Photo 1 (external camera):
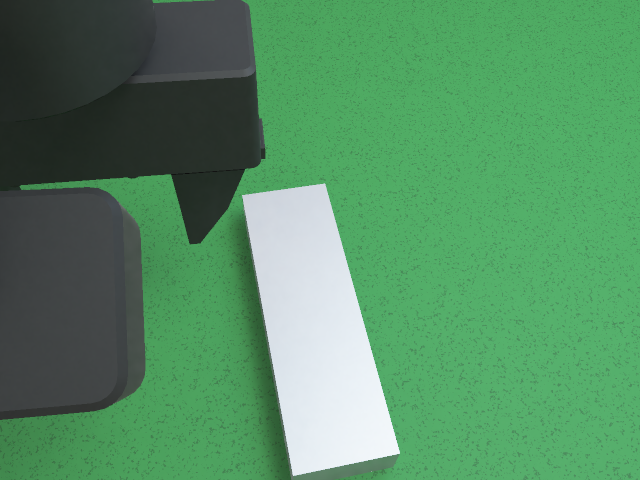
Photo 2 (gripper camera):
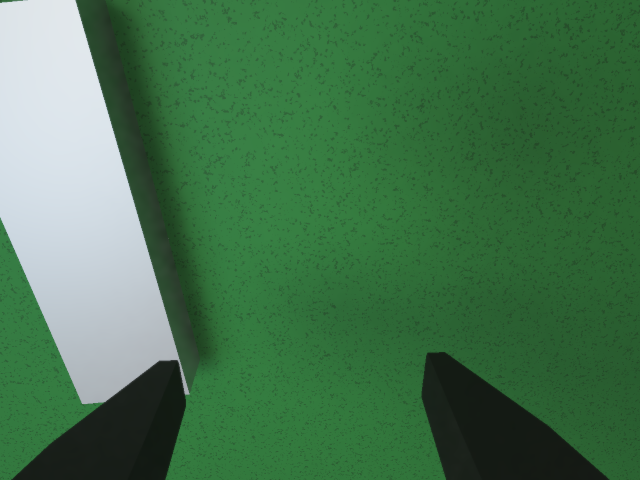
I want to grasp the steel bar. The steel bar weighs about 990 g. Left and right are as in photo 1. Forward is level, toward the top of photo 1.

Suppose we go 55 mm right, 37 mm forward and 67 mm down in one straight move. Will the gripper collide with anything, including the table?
Yes.
